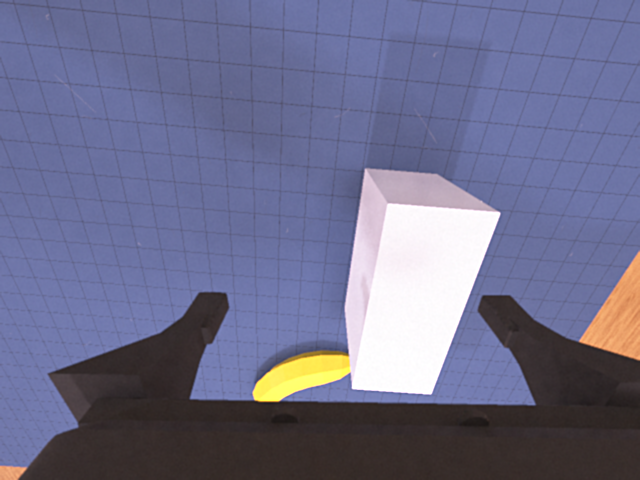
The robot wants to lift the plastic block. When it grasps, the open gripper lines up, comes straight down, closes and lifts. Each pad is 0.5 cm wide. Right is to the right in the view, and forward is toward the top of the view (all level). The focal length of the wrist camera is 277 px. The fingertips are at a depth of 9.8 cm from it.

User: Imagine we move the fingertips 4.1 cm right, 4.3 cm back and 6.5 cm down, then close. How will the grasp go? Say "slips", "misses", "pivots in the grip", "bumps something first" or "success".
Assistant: success

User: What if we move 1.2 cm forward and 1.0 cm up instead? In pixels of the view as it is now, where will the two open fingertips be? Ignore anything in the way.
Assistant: [213, 288] and [504, 291]

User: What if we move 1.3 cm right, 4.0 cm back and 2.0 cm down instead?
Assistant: [279, 341] and [462, 343]
